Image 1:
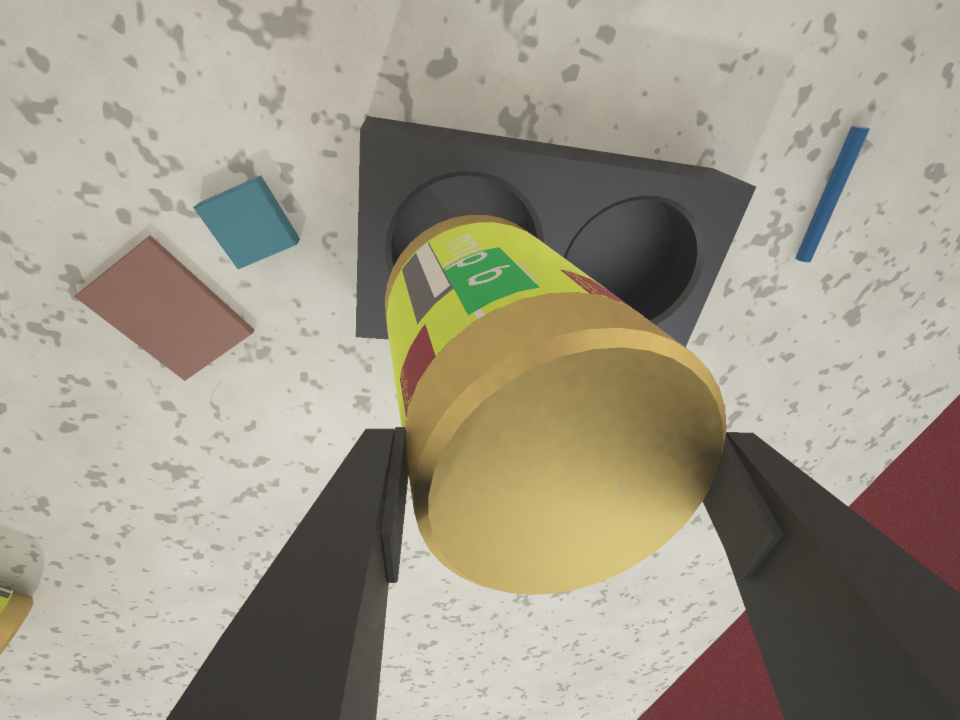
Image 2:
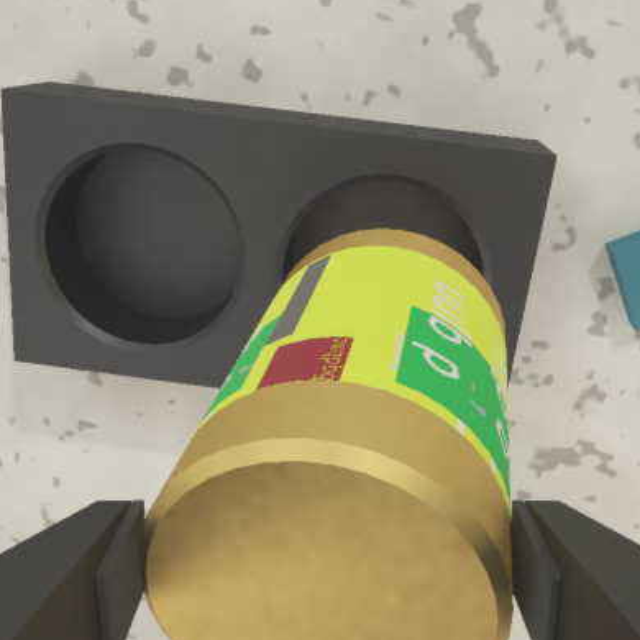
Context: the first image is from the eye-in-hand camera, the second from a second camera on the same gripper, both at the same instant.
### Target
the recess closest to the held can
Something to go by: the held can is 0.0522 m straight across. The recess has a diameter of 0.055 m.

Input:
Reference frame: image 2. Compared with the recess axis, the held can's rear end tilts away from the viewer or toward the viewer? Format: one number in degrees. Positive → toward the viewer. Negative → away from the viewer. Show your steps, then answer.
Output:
If it were straight, the held can would be seen about 21° from end-on
It's seen about 27° from end-on
Its rear end leans 27 - 21 = 6° away from the viewer, so its leading end points toward the viewer
Final answer: -6
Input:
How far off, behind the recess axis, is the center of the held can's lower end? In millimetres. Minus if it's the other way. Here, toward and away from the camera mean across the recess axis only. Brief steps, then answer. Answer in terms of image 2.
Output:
Image 2: leading end at (386, 337), recess at (381, 284)
Image 1: leading end at (472, 301), recess at (466, 254)
Let g be the gap along the axis, d the offset away from image 2's camera, and s the offset to the right in image 2
s ≈ 2.1 mm
In image 2 it looks 11.7 mm out along the axis: 0.29 g + 0.96 d - 0.02 s = 11.7
In image 1 it looks 14.0 mm out along the axis: 0.37 g - 0.88 d - 0.29 s = 14.0
Solving: g = 39.9 mm, d = 0.2 mm
Final answer: +0.2
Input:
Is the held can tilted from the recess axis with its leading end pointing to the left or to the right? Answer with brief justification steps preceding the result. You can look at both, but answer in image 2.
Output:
Leading end at (386, 337)
50 mm back along its center line: (352, 466)
If it were straight, that would be at (381, 441)
The difference has a component of 27.4 px to the left
At about 5.92 px/mm, that's 27.4 / 5.92 = 4.6 mm
Its rear end leans asin(4.6 / 50) = 5° that way, so its leading end points to the right
Final answer: Right
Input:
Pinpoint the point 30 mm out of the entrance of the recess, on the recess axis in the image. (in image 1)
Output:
(475, 288)
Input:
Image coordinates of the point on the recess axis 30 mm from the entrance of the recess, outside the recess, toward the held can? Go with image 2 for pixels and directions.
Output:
(378, 321)
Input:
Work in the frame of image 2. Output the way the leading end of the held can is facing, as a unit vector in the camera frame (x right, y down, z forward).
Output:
[0.18, -0.47, 0.87]
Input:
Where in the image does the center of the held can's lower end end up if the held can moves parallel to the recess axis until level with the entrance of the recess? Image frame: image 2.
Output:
(389, 285)
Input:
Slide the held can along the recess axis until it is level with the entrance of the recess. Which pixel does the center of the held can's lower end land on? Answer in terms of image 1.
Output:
(460, 253)
